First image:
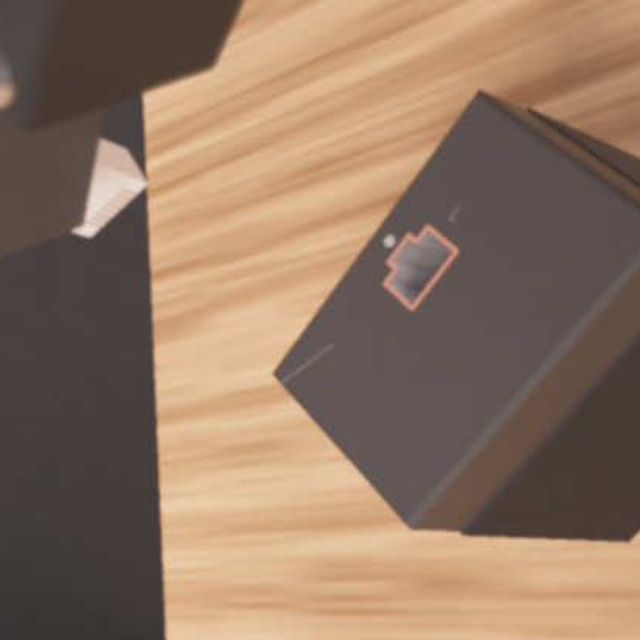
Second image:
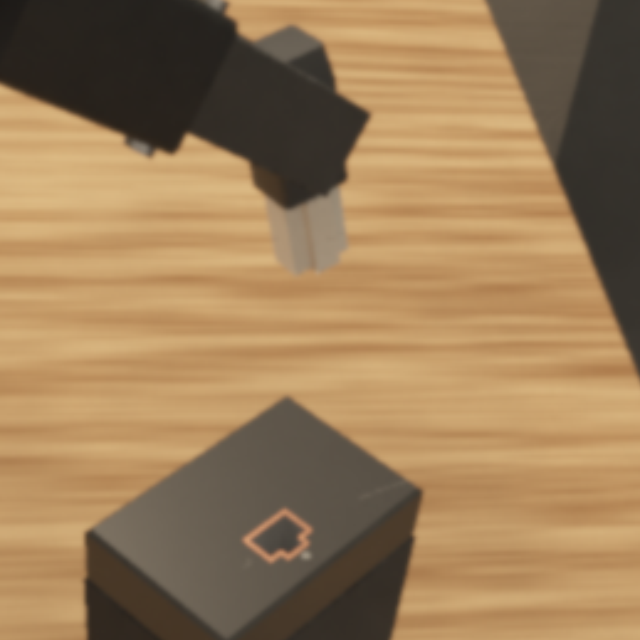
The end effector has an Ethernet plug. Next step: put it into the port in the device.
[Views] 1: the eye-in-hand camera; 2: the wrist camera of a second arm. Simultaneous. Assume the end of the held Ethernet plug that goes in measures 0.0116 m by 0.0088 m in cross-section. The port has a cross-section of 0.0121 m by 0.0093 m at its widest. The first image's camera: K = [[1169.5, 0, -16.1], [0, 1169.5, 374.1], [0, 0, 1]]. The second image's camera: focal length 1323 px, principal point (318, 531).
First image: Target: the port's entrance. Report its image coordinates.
(420, 267)
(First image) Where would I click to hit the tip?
(109, 193)
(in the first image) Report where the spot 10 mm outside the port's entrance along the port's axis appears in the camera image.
(387, 258)
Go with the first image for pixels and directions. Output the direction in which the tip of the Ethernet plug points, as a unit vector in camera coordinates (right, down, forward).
[0.65, 0.09, 0.76]
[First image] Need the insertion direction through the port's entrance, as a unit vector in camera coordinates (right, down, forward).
[0.80, 0.10, 0.59]
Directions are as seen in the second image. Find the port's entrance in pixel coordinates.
(277, 535)
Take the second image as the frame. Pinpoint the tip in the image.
(312, 255)
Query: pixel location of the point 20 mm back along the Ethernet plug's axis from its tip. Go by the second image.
(296, 159)
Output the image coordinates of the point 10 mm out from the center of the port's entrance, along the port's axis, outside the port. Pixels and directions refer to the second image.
(281, 505)
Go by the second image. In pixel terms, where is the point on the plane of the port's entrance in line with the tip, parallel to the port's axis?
(279, 530)
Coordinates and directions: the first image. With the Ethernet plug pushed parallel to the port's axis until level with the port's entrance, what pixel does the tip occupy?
(418, 275)
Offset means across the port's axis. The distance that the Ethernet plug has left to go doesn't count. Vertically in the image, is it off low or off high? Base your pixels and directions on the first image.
Low
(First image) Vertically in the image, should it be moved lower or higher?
Higher
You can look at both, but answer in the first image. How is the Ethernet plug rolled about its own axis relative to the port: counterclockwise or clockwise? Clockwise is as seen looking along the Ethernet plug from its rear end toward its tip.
clockwise
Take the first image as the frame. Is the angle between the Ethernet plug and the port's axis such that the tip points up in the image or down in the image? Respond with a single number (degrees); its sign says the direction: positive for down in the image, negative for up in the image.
3
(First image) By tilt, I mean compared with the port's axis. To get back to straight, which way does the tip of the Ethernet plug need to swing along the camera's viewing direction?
Toward the camera
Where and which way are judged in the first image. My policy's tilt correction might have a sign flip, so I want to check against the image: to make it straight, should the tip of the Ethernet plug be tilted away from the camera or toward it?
The tip should be tilted toward the camera.
